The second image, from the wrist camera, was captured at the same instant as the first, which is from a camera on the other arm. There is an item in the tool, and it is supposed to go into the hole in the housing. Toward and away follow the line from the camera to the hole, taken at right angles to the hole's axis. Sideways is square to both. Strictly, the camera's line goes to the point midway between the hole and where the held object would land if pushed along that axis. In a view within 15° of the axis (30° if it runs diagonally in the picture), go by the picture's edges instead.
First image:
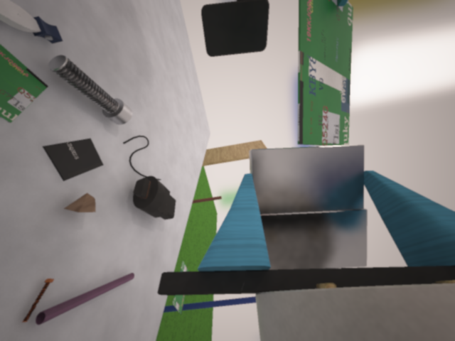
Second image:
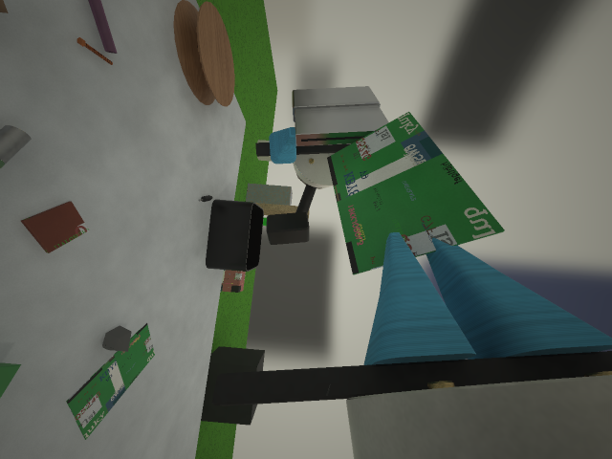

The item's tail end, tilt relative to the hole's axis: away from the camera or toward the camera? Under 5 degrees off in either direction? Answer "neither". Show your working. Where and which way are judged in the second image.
If it were straight, the item would be seen about 33° from end-on
It's seen about 35° from end-on
Its tail end leans 35 - 33 = 2° away from the camera, so its tip points toward the camera
Answer: neither
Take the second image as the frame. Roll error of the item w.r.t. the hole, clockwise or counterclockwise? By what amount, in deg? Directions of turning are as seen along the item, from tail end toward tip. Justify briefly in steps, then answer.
Across its tip, its midline runs from (329, 156) to (406, 113)
Matched to the hole, that would run from (324, 139) to (404, 134)
So it's rolled about 31° counterclockwise
Answer: 31 degrees counterclockwise
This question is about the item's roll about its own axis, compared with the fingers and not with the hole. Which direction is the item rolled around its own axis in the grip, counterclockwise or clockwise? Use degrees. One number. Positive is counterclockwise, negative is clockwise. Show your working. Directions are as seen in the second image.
Across its tip, its midline runs from (329, 156) to (406, 113)
Square in the fingers, that would run from (324, 139) to (404, 134)
So it's rolled about 31° counterclockwise
Answer: 31
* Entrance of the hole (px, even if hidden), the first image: (304, 147)
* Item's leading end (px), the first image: (327, 145)
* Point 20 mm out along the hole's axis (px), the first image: (303, 111)
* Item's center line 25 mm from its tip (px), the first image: (328, 100)
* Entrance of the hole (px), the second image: (343, 138)
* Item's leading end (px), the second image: (364, 136)
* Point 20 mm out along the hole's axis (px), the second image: (349, 156)
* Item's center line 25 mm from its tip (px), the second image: (375, 160)
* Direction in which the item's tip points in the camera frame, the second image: [-0.07, -0.81, 0.59]
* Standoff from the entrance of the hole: 0.4 mm
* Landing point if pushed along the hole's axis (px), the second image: (364, 136)
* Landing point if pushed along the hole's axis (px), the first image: (327, 146)
